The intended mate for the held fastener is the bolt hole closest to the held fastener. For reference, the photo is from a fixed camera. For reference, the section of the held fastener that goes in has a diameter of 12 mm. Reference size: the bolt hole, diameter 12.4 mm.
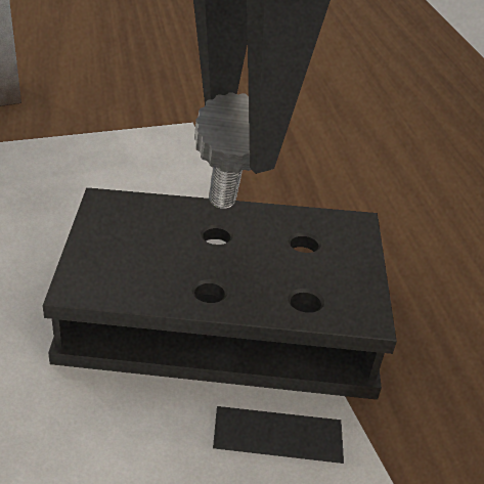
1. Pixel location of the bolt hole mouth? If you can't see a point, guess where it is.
(216, 234)
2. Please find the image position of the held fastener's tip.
(222, 197)
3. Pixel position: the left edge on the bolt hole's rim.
(203, 233)
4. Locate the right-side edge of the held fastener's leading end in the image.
(235, 198)
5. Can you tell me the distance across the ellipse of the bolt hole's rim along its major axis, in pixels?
28
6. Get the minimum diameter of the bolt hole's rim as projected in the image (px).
16
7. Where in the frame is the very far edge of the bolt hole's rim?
(217, 226)
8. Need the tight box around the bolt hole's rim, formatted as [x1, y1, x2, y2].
[203, 226, 230, 242]
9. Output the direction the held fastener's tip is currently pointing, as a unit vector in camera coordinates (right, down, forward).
[-0.02, 0.41, 0.91]
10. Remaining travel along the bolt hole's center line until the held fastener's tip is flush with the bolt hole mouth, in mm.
21.1 mm
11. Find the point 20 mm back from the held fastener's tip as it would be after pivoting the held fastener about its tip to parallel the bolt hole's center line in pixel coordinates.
(226, 155)
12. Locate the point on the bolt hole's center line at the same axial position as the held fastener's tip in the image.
(220, 194)
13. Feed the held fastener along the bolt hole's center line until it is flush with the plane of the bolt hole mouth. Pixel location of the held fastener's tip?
(218, 237)
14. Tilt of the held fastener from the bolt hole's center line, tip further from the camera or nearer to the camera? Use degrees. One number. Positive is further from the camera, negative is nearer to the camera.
23
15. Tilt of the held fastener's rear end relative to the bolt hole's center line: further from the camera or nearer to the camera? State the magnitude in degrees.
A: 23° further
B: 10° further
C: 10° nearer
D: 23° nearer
D
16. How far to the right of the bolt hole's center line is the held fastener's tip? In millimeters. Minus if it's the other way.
1.0
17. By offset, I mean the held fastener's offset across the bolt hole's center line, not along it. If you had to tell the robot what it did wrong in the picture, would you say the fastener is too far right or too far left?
I'd say it's too far right.
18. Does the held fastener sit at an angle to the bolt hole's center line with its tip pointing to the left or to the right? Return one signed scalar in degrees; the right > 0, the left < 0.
-3
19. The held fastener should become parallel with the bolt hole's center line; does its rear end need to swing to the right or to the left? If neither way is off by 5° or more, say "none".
none
